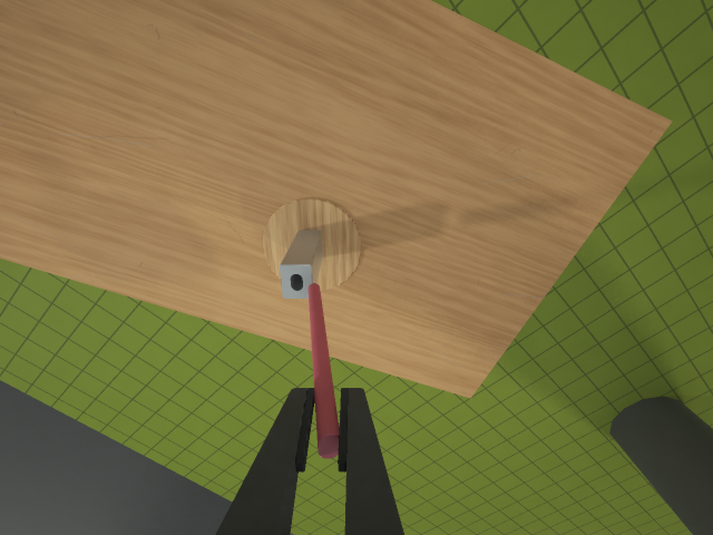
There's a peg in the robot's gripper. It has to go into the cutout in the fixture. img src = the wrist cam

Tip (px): [314, 291]
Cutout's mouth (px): [296, 282]
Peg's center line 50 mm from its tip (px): [320, 354]
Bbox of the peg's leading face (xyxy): [308, 283, 320, 299]
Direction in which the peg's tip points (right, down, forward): [-0.16, -0.41, 0.90]
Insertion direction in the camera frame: [0.00, -0.42, 0.91]
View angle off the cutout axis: 29 deg
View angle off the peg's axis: 28 deg
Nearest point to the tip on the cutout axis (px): [294, 287]
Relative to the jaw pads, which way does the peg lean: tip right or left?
Left
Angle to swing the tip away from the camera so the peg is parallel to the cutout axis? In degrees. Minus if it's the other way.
-3
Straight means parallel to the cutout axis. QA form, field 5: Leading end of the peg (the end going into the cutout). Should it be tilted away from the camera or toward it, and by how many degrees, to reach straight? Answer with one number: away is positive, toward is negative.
-3°
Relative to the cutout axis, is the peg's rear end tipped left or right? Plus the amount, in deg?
Right, 8 deg
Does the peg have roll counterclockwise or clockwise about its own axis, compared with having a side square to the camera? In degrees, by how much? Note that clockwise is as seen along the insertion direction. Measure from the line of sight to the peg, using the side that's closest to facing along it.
Clockwise, 2 deg
